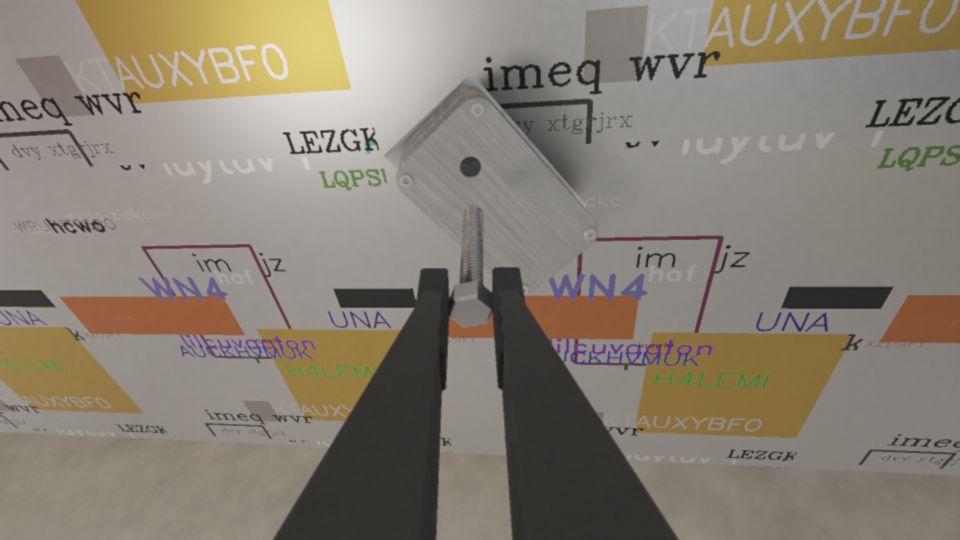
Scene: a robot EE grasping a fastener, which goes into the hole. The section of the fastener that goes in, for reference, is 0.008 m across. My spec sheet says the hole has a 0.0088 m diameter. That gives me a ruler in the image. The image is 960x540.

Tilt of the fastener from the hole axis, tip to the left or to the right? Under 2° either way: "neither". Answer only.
Right
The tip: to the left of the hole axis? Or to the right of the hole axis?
Left
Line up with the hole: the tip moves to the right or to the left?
Right
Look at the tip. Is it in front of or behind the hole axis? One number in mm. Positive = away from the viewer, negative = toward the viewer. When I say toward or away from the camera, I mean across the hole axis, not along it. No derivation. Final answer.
12.7
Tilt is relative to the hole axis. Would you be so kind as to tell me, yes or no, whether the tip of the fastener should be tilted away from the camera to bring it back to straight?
Yes
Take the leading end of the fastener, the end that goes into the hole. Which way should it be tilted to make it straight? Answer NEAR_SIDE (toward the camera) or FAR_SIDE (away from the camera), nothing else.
FAR_SIDE
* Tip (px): [473, 213]
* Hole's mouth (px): [470, 167]
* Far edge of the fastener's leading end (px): [475, 221]
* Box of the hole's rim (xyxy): [459, 156, 481, 177]
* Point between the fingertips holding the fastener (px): [470, 287]
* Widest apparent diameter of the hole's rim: 22 px
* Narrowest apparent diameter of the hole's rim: 21 px
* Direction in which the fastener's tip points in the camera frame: [0.00, -0.63, 0.78]
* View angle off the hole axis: 16°
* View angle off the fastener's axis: 32°
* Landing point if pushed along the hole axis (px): [469, 198]
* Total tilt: 12°
